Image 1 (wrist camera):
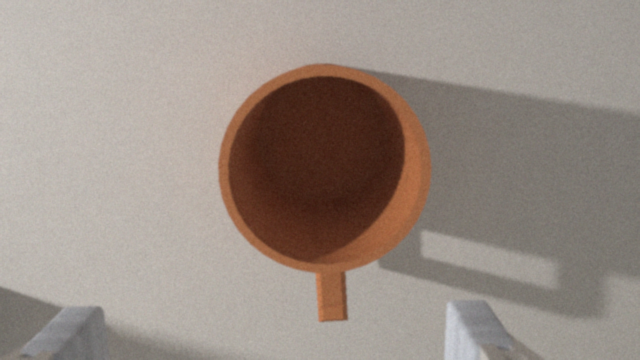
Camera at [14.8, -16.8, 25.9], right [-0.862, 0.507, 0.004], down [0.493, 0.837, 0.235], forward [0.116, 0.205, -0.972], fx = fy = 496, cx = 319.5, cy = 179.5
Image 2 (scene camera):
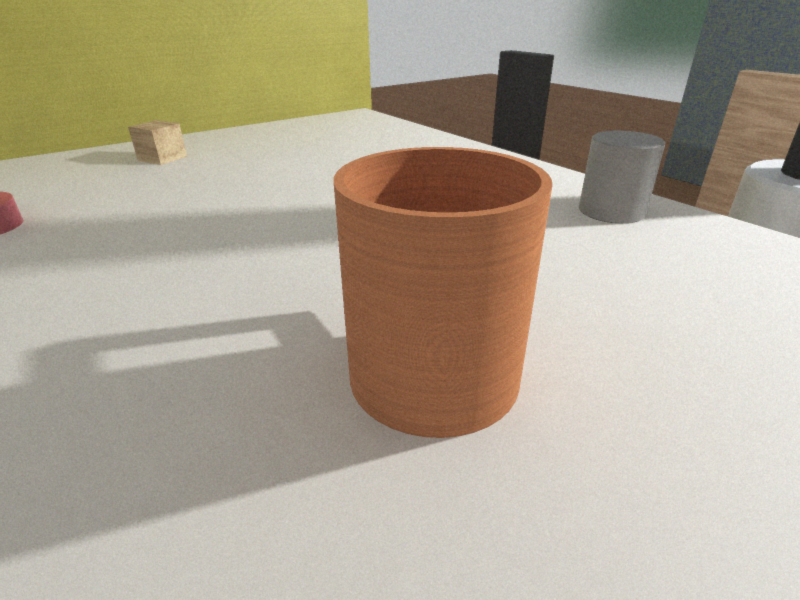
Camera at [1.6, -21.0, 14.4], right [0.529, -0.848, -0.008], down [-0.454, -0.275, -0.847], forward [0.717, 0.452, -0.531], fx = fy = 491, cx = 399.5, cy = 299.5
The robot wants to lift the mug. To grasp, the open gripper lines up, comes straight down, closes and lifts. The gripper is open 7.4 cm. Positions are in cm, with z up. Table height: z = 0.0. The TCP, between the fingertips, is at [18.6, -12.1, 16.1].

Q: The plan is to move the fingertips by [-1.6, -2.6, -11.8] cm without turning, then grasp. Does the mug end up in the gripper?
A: No.
